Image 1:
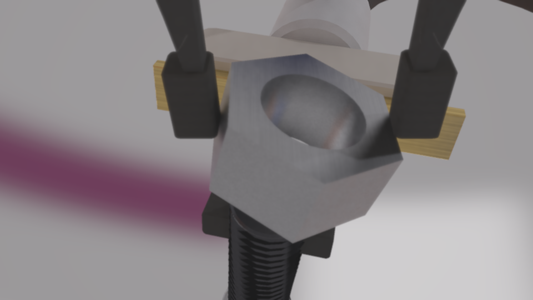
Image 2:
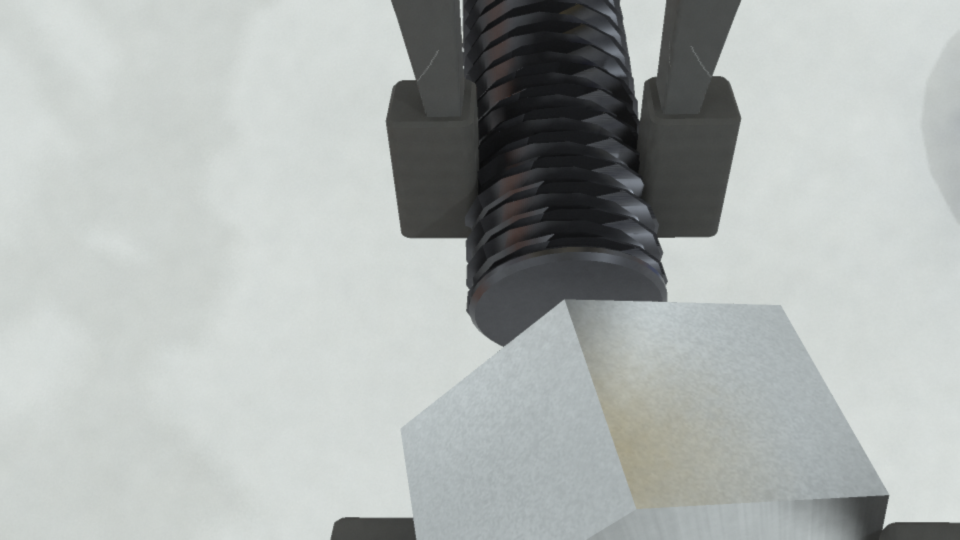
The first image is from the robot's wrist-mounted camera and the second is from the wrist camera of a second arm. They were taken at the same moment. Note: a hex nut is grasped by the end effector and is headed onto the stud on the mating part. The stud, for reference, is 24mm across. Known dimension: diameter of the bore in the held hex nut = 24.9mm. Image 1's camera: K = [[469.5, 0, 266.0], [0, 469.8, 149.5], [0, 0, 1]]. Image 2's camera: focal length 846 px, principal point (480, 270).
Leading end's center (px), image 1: (287, 169)
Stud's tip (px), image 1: (271, 199)
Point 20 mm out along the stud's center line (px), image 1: (277, 154)
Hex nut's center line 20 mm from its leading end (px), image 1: (313, 110)
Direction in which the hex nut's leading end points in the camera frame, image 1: [-0.27, 0.69, 0.67]
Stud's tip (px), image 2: (568, 312)
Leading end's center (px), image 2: (604, 421)
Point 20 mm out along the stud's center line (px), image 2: (583, 479)
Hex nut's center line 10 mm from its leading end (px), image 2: (633, 506)
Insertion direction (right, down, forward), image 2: [-0.02, -0.83, 0.55]
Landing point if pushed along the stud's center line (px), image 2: (592, 309)
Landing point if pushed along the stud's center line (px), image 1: (282, 199)

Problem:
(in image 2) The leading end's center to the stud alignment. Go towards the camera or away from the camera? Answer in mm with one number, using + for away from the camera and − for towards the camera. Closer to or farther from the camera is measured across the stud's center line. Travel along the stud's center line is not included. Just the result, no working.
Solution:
0.4

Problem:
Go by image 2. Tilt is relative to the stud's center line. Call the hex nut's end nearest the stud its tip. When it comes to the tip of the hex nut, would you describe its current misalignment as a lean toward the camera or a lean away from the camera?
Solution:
Away

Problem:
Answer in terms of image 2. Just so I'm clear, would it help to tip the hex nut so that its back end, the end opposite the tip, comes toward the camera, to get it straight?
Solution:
No

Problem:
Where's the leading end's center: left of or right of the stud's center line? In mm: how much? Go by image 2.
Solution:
Right, 2.8 mm

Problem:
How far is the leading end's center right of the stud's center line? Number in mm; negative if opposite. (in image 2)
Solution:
2.8

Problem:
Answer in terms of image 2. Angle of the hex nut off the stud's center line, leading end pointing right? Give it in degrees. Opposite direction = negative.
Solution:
-11

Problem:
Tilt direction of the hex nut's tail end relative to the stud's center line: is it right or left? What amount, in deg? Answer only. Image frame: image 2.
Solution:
Right, 11 degrees

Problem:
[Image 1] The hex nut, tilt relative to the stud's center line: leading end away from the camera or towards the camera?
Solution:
Towards

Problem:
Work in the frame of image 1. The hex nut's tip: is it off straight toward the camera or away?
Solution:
Toward, by 8°.

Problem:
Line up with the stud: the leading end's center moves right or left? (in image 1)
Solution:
Left

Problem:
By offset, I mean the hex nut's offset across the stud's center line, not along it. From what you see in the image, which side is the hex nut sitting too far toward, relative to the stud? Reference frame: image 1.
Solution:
The right
